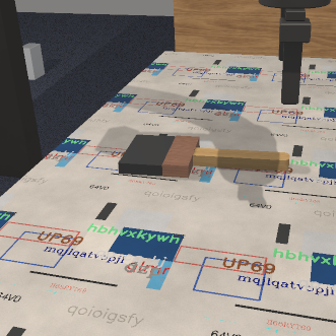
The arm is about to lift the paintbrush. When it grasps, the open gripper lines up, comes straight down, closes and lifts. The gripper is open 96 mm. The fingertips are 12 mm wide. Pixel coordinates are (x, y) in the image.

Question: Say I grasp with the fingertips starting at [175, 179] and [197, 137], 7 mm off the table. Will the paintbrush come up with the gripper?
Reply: Yes.
